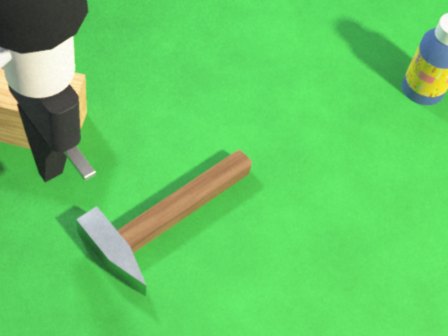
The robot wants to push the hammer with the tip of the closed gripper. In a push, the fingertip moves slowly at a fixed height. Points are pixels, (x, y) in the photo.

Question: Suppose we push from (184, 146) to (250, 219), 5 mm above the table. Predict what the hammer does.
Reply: It slides, and turns clockwise by about 30° (seen from above).
